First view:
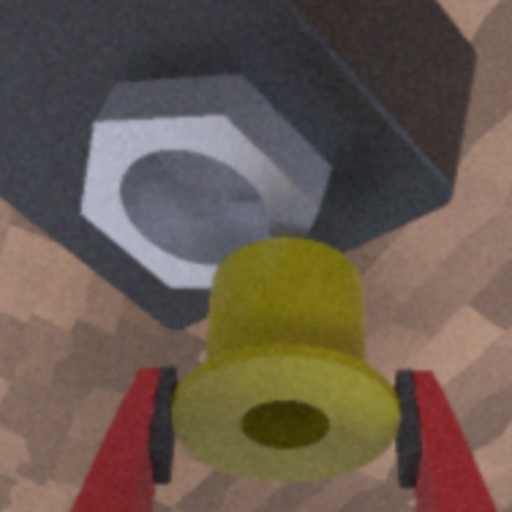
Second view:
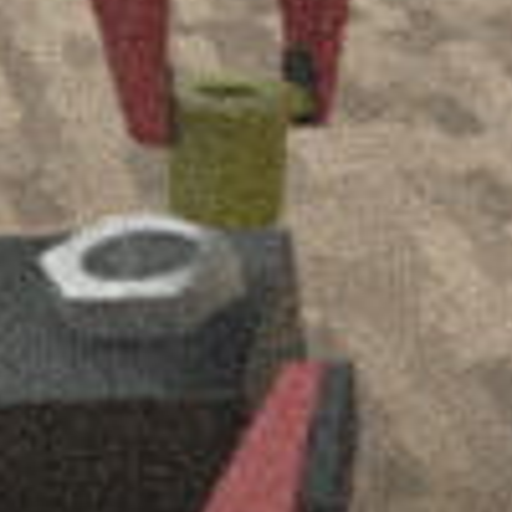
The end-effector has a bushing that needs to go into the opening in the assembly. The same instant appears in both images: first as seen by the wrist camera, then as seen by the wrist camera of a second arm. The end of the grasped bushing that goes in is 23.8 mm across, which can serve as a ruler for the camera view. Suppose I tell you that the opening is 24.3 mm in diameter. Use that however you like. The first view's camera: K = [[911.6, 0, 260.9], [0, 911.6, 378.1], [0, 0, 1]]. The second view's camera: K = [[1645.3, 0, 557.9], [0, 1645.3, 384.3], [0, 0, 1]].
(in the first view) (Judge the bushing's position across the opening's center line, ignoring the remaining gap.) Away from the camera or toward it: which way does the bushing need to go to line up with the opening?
toward

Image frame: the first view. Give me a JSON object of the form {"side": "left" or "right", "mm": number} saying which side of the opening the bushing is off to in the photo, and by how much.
{"side": "right", "mm": 18}

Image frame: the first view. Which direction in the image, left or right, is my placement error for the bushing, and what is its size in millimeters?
Right, 18 mm

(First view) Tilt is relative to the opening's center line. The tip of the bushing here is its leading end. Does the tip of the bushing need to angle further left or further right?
Further right

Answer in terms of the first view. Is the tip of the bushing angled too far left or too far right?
Too far left

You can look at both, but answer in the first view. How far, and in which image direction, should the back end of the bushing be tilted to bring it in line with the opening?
12° to the left

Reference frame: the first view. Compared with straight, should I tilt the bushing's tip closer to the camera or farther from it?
Closer to the camera.
